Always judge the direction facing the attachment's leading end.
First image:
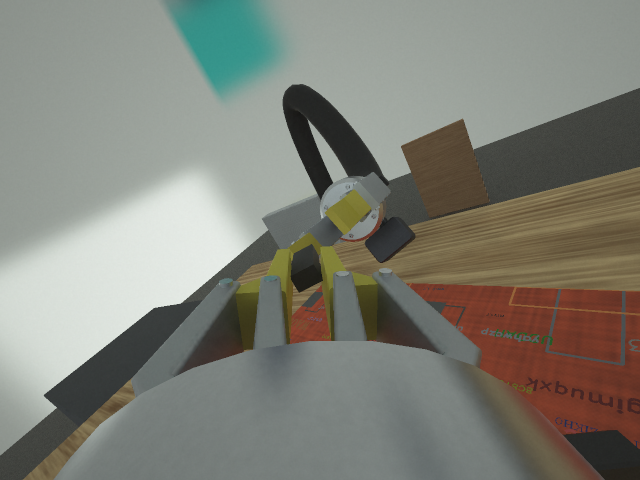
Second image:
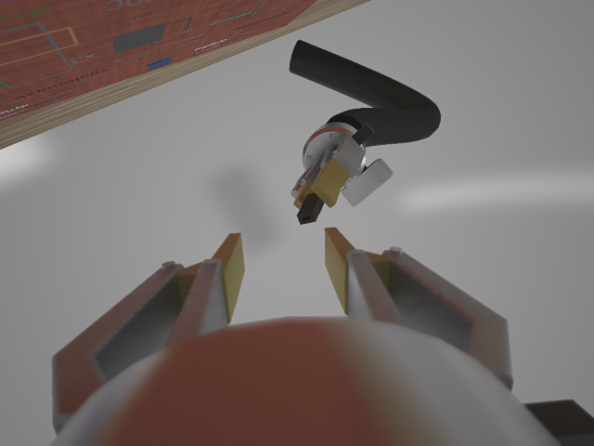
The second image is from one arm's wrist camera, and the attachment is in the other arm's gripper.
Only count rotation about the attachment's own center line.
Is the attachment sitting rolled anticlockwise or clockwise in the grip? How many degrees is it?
Clockwise, 25 deg
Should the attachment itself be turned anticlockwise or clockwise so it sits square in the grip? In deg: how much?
Anticlockwise, 25 deg
